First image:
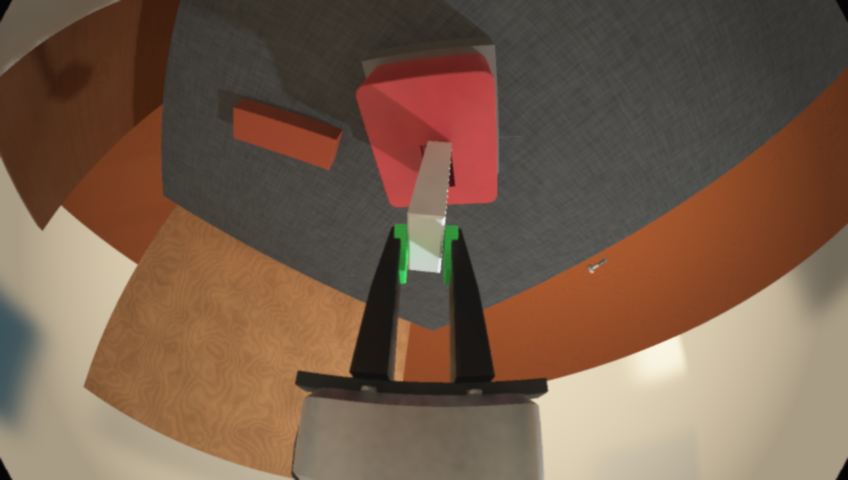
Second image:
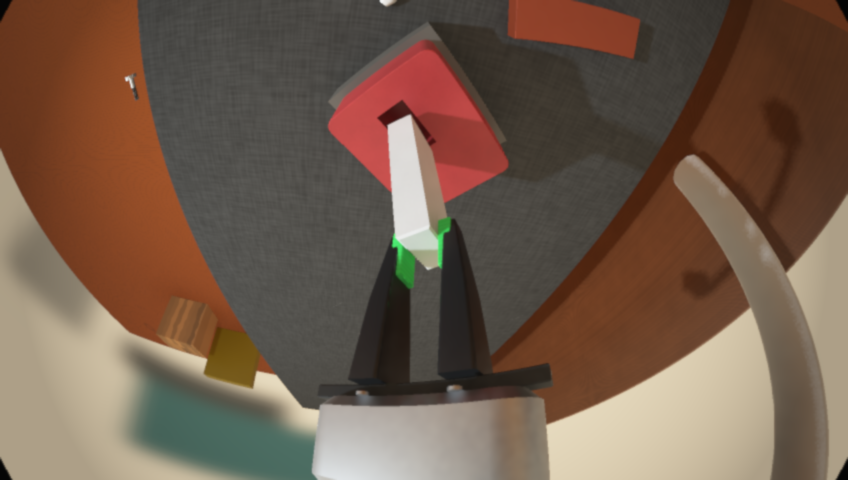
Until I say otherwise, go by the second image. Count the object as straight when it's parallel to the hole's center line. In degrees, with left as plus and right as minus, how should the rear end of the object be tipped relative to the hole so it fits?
+6°

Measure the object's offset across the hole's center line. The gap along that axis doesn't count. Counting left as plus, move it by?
2 mm

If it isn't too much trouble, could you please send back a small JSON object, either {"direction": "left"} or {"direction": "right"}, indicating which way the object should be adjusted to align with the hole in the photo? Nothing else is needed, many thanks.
{"direction": "left"}

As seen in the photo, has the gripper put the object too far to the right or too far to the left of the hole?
It has put it too far to the right.

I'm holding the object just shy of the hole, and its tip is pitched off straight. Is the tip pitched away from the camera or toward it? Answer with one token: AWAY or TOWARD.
TOWARD

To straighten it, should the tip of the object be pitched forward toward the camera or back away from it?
The tip should be pitched back away from the camera.

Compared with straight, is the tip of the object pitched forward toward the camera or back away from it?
The tip is pitched forward toward the camera.

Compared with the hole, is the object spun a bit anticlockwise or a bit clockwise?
clockwise

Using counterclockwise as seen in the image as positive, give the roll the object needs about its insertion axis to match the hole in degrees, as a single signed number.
10

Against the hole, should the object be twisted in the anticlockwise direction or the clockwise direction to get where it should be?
anticlockwise

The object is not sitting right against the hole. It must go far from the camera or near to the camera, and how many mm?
Near to the camera, by 4 mm.

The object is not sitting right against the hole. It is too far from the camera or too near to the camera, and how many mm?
Too far from the camera, by 4 mm.
